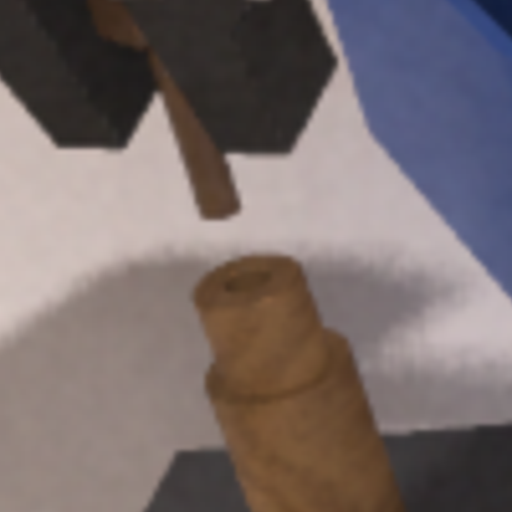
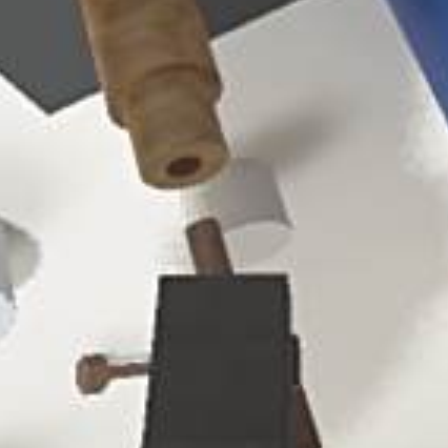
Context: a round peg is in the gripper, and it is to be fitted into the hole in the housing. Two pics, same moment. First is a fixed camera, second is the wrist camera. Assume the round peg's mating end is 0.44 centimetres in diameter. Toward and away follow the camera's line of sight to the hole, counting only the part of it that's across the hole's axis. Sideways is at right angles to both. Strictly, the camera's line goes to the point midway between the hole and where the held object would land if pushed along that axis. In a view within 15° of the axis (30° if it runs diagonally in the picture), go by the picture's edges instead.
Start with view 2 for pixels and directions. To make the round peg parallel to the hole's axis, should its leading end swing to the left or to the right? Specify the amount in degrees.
0 degrees
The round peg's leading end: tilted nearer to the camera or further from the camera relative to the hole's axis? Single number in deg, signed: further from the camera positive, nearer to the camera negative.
-2
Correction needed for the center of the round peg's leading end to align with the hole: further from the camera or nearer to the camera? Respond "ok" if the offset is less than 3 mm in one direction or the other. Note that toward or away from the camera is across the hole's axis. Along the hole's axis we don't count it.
ok
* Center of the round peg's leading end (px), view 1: (220, 210)
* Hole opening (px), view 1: (246, 279)
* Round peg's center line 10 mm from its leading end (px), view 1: (194, 126)
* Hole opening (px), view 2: (185, 167)
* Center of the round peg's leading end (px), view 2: (201, 226)
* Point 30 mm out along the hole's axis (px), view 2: (251, 397)
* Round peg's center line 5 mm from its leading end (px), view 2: (212, 263)
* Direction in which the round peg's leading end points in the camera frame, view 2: [-0.28, -0.81, 0.52]
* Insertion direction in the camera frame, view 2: [-0.27, -0.79, 0.56]
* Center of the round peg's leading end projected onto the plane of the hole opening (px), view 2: (184, 167)
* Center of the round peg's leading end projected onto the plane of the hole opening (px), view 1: (246, 280)
